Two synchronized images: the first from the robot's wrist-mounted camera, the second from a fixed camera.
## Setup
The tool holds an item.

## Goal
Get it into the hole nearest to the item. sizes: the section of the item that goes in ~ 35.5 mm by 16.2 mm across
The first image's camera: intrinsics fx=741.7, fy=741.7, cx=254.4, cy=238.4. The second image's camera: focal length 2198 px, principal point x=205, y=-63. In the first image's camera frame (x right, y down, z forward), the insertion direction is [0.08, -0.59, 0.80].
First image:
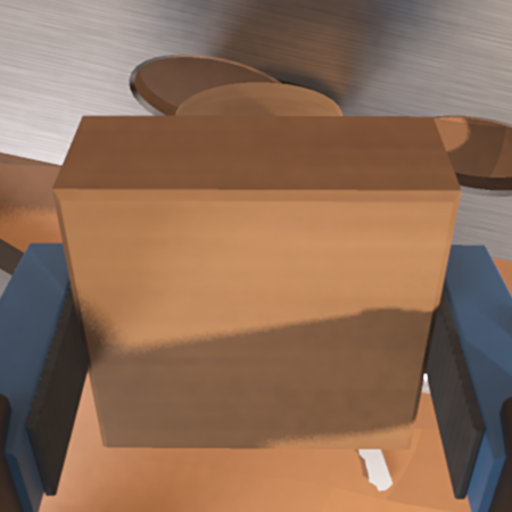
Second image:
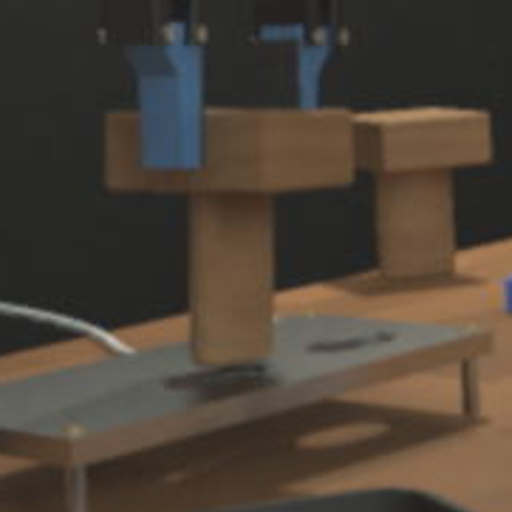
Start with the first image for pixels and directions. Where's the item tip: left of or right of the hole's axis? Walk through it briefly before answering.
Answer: Leading end at x=259, y=114, hole at x=216, y=99
Gap along the axis ≈ 3.2 mm
Pushed straight in, it lands at x=260, y=108
Its miss has a component of 44.9 px right
Scale that way ≈ 4.63 px/mm
Offset = 44.9 / 4.63 = 9.7 mm
Answer: right
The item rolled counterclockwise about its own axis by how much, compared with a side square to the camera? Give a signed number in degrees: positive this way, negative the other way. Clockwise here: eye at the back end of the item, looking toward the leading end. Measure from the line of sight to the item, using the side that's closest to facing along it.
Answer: 1
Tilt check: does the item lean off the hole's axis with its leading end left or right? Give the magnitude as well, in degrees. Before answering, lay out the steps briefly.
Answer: Leading end at x=259, y=114
50 mm back along its center line: x=257, y=261
If it were straight, that would be at x=236, y=257
The difference has a component of 21.3 px right
At about 6.26 px/mm, that's 21.3 / 6.26 = 3.4 mm
Its back end leans asin(3.4 / 50) = 4° that way, so its leading end points left
Answer: left, 4 degrees
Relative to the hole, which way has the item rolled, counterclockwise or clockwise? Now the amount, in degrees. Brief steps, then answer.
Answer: Across its leading end, its midline runs from x=183, y=114 to x=334, y=115
Matched to the hole, that would run from x=184, y=100 to x=332, y=128
So it's rolled about 12° counterclockwise
Answer: counterclockwise, 12 degrees
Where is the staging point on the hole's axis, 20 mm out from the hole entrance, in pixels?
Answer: x=203, y=144
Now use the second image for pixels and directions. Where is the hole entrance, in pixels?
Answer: x=209, y=377
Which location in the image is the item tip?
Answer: x=232, y=359
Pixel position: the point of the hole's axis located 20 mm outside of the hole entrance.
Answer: x=205, y=303
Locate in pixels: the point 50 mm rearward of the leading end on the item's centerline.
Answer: x=231, y=176
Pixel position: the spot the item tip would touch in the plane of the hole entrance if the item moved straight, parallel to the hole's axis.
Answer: x=233, y=371
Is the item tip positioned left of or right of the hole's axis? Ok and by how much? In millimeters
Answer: right, 6.7 mm
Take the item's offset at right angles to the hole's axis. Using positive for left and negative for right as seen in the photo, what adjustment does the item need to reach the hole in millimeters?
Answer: +6.7 mm
